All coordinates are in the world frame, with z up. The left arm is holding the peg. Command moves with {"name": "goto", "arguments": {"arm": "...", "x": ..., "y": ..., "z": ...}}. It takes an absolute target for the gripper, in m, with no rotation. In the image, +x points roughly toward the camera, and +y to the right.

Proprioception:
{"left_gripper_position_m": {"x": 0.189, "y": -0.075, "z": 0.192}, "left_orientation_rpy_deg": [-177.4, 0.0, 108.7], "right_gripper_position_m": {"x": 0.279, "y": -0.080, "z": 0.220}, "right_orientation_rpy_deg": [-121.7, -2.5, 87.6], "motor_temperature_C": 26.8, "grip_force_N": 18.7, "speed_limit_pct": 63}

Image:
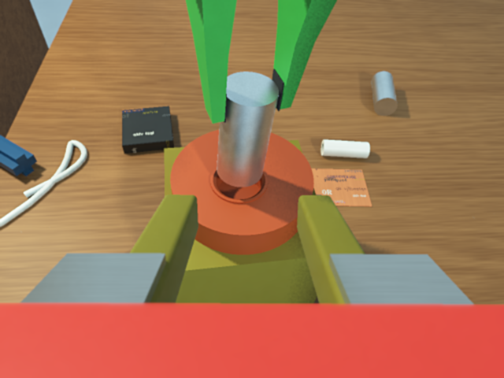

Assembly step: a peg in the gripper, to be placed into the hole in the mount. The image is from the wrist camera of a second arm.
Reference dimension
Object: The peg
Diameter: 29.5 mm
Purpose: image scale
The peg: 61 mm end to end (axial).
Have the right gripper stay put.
{"name": "goto", "arguments": {"arm": "right", "x": 0.279, "y": -0.080, "z": 0.220}}
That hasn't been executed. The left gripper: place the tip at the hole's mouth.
{"name": "goto", "arguments": {"arm": "left", "x": 0.189, "y": -0.075, "z": 0.182}}
